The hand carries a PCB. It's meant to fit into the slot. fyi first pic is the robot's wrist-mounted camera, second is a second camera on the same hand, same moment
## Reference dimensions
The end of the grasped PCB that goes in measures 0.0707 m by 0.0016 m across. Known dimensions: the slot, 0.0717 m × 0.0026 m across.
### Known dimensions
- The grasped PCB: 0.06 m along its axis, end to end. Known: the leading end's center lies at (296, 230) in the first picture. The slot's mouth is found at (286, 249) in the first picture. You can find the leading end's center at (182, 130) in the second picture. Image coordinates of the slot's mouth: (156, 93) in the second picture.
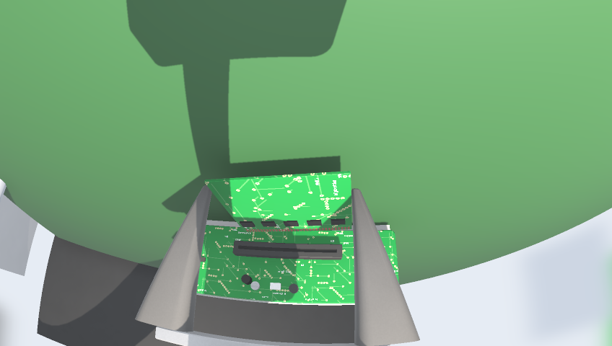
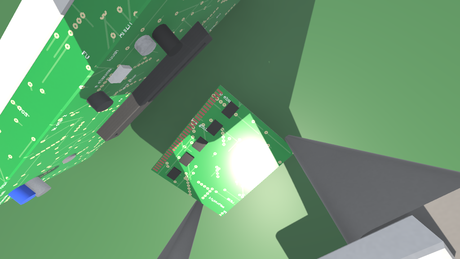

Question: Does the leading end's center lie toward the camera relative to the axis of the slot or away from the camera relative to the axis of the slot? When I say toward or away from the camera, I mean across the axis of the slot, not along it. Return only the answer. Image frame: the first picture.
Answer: Away

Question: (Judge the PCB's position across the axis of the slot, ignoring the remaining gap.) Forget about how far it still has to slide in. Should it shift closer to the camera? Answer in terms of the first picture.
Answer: Yes

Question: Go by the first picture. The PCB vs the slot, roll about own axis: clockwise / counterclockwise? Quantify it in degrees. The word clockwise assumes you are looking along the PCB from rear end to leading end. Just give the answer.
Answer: 0 degrees

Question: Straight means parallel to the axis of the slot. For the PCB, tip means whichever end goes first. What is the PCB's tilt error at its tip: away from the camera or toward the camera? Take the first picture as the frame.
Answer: The tip is off by 7° toward the camera.

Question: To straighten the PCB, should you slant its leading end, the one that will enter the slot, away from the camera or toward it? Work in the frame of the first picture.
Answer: away

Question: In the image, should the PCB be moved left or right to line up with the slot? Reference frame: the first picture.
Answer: Left

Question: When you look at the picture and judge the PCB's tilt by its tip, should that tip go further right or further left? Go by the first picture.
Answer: The tip should go further left.
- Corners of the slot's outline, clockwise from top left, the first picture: (239, 245), (336, 249), (336, 252), (238, 248)
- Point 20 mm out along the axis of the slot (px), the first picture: (284, 242)
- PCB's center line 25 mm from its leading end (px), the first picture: (288, 212)
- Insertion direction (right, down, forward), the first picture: [0.01, 0.51, 0.86]
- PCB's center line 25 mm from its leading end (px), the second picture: (215, 155)
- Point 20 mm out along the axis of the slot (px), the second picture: (183, 122)
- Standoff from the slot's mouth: 23.1 mm
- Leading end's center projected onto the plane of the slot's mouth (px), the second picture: (154, 101)
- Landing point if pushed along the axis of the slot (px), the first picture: (297, 240)
